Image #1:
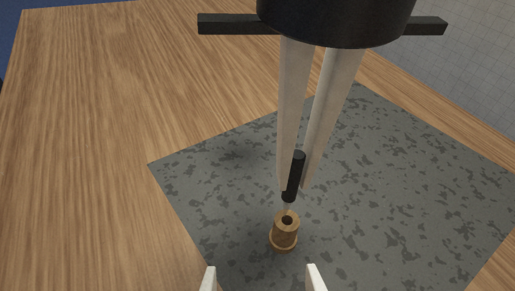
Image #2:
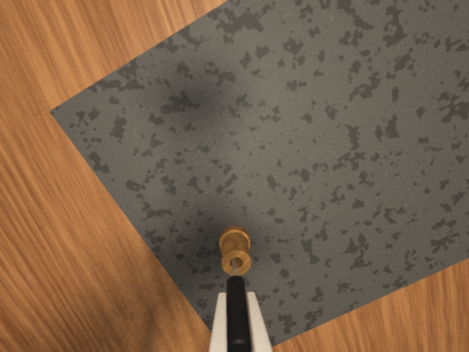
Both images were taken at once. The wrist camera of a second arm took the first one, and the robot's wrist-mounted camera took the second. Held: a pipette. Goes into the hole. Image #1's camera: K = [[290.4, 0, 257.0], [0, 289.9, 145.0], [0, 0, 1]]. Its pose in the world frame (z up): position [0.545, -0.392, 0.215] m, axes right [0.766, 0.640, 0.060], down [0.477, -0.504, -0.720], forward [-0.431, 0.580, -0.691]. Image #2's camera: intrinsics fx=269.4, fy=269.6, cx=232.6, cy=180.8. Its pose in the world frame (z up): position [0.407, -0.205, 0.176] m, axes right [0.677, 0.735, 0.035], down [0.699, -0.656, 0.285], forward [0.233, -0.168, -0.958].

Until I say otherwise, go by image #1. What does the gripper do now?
Move the pipette 2.9 mm to the right and 2.7 mm toward the viewer. Then push it straight in.
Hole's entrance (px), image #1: (287, 220)
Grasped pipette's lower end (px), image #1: (284, 216)
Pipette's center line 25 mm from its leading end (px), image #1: (288, 197)
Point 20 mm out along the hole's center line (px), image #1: (290, 205)
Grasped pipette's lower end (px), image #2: (234, 258)
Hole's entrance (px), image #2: (236, 263)
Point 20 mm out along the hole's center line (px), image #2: (237, 281)
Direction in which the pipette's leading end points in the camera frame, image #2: [-0.03, -0.29, 0.96]
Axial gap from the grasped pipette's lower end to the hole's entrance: 0.2 mm
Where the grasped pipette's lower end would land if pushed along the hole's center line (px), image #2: (234, 258)
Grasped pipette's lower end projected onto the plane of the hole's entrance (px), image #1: (284, 216)
